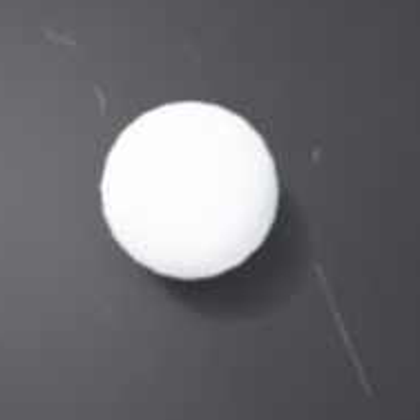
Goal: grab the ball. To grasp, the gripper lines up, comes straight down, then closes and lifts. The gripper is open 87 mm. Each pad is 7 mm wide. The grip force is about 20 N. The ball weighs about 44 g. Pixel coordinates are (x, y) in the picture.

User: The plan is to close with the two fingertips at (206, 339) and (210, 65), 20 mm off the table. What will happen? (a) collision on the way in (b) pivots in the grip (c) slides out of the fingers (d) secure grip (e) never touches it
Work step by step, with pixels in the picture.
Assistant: Way in: clear.
The fingers overlap it by 32 mm from their tips.
Width at the pads: 51 mm
Once gripped, the pads press on it about 10° from head-on.
Weight: about 44 g
Center of mass: (189, 190), 6 mm horizontally from the middle of where it's gripped
The pads can hold that.
Answer: d
